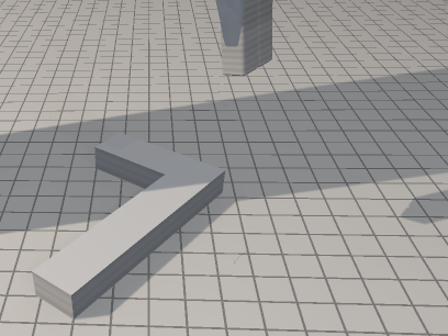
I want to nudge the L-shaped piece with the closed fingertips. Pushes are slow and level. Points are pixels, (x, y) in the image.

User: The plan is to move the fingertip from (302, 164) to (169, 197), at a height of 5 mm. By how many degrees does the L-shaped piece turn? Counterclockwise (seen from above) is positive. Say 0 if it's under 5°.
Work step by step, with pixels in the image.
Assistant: In the image, it goes mostly left.
The center of mass is at (139, 205).
The push's line passes through the center of mass.
Pushing left, through the center of mass, slides it with almost no turn.
Answer: 0
